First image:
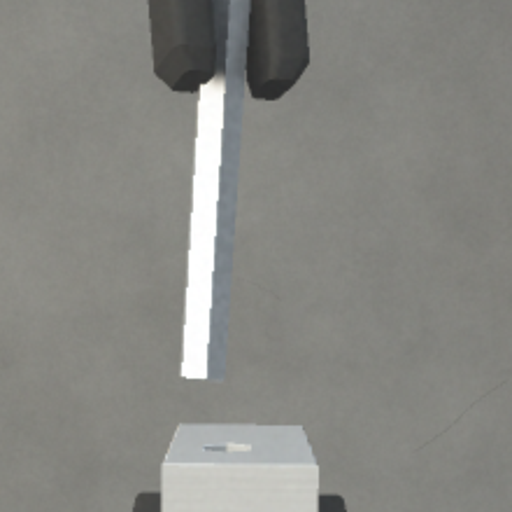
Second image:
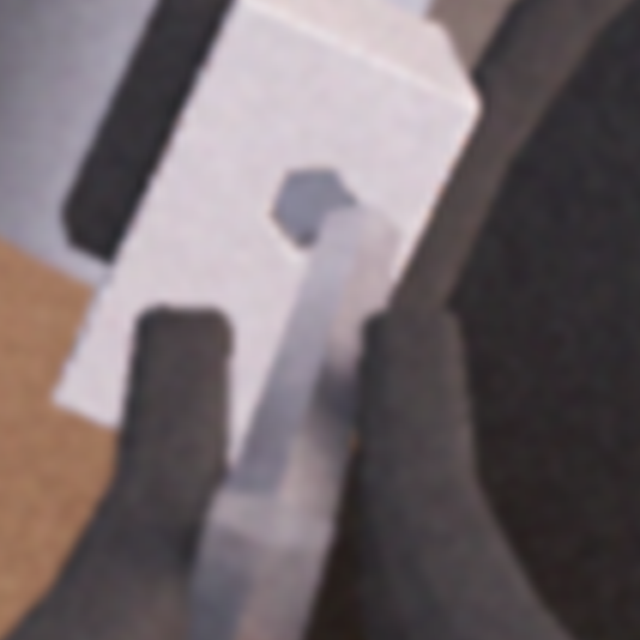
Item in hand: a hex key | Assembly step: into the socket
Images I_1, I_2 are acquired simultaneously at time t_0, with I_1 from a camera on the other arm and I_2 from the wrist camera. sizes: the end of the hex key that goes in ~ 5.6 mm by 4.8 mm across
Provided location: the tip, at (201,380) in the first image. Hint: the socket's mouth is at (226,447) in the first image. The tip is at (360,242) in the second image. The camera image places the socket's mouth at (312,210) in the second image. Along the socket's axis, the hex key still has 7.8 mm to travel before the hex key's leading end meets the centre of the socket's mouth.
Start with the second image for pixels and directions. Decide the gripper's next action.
Swing the hex key's rear end 5° to the right and 3° toward the top of the picture, pivoting on its tip. Turn it 10° clockwise, as seen from its rear end. Move the hex key 2.9 mm to the left and 0.7 mm toward the top of the picture. Then push it straight in.

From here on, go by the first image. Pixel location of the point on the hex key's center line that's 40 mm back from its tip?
(225,12)

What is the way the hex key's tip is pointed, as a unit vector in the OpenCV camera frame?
[-0.07, 0.99, 0.13]

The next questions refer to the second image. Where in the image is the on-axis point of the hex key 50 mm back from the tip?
(276,511)

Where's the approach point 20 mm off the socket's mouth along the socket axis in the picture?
(313,270)

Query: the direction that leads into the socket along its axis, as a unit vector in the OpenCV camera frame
[-0.02, -0.22, 0.97]

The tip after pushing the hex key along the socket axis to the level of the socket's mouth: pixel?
(358,220)

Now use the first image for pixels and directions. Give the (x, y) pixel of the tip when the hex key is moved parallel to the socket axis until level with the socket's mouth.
(201,448)
